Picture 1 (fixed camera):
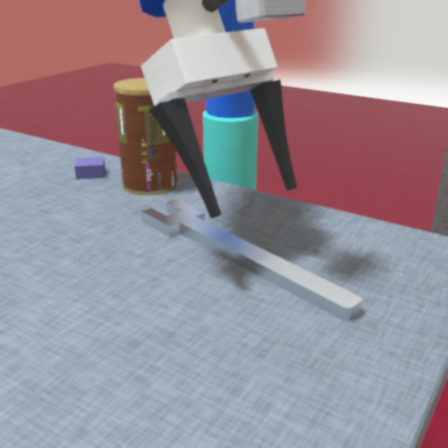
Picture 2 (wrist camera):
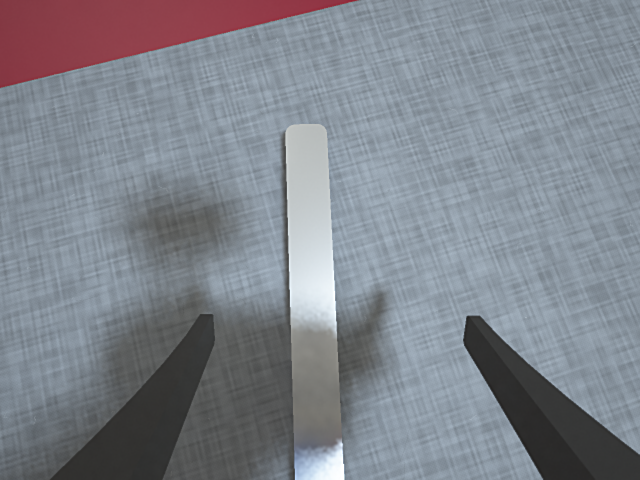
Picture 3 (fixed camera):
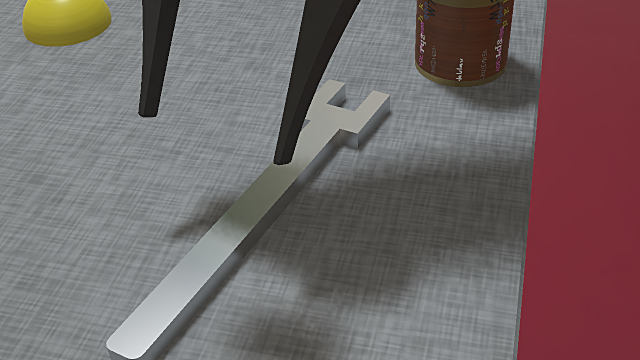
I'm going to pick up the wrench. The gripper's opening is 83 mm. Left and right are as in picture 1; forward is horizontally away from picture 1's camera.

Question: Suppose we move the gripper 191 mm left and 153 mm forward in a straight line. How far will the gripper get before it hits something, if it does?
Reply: About 163 mm
